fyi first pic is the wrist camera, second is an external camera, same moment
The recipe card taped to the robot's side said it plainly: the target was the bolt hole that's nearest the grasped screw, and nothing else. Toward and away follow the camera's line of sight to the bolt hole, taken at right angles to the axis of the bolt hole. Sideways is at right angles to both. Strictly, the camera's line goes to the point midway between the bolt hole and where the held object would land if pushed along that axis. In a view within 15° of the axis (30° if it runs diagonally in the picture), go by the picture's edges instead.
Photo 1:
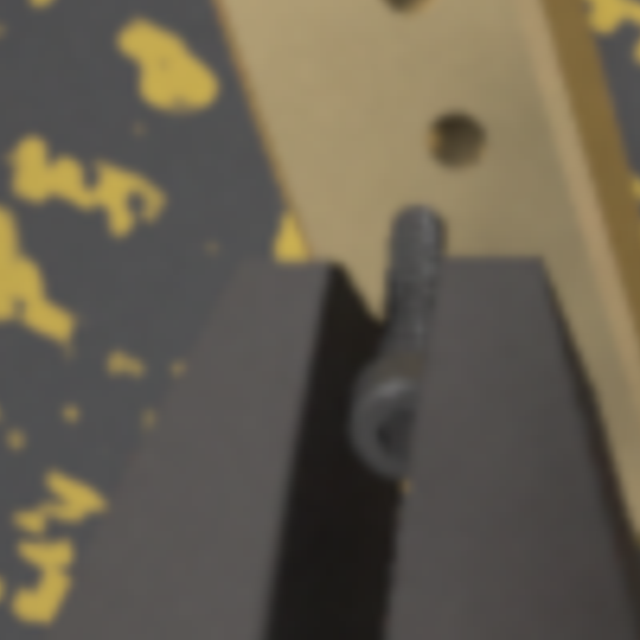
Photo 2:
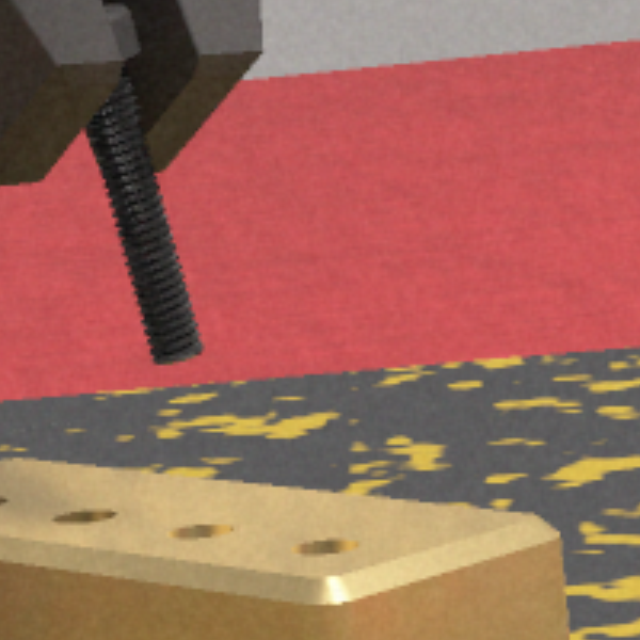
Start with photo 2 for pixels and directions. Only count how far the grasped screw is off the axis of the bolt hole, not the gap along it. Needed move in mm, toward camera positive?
1.2 mm
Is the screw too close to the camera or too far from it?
Too far
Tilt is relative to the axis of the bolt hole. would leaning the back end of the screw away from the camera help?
yes
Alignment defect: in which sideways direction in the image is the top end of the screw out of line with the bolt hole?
Left
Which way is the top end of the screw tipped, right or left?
It's tipped left.
